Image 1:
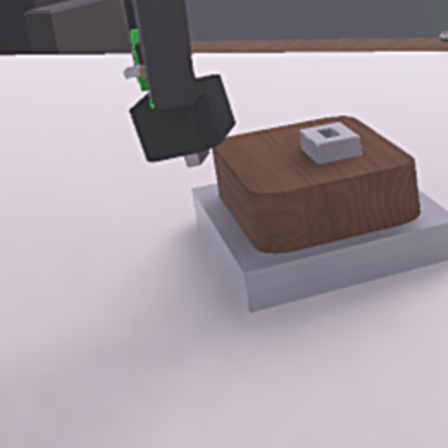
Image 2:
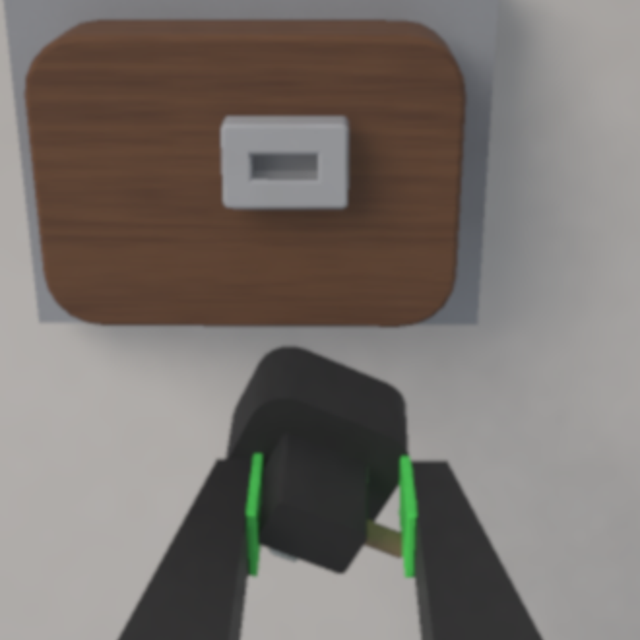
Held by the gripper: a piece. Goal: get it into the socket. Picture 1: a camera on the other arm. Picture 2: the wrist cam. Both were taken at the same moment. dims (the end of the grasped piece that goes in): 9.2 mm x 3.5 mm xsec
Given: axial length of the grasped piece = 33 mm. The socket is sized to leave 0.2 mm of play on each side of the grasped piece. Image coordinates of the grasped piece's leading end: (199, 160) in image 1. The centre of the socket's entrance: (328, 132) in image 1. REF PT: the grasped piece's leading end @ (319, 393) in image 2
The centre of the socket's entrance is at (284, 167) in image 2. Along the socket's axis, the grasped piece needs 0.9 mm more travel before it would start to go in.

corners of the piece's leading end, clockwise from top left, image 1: (197, 156), (209, 153), (200, 165), (188, 168)
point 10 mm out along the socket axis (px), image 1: (324, 97)
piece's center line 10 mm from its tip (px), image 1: (186, 124)
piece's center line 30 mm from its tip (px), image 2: (312, 522)
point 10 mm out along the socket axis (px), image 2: (281, 187)
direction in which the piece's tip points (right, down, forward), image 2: [0.04, -0.55, 0.84]
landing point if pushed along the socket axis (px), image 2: (319, 391)
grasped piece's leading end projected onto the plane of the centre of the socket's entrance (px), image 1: (199, 163)

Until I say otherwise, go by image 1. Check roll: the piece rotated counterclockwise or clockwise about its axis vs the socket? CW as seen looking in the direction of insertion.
clockwise

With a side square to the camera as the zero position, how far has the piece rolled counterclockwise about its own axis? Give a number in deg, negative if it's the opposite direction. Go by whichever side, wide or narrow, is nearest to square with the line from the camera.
-20.6

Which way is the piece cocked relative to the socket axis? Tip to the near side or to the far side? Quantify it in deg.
far side, 0.5°

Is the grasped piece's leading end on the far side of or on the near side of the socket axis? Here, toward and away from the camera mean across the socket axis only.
near side

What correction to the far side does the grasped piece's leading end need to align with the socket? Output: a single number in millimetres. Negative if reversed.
+12

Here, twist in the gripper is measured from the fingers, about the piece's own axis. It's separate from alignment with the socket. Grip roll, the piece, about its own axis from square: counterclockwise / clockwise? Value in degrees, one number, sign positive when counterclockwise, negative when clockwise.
-25.3

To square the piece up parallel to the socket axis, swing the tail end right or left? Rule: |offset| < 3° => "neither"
right

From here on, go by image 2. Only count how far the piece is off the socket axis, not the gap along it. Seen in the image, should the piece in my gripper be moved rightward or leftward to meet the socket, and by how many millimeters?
Leftward, 8 mm

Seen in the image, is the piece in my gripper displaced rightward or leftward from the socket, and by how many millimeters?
Rightward, 8 mm
